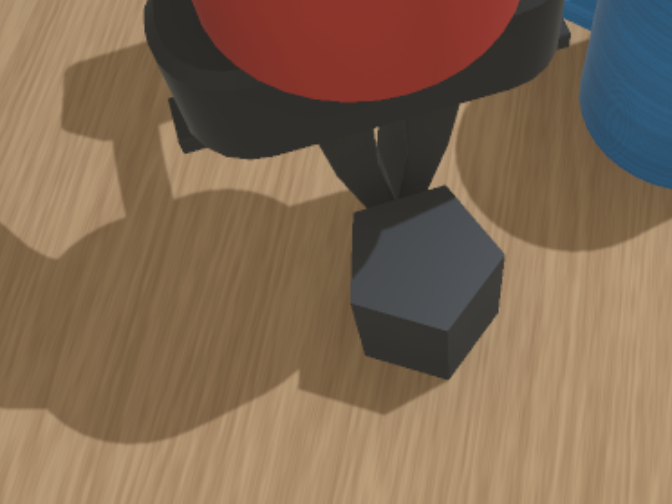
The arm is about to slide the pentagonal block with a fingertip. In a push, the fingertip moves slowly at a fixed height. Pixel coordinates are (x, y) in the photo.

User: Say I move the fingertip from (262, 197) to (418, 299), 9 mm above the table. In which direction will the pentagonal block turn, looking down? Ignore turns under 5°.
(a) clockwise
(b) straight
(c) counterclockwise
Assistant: b
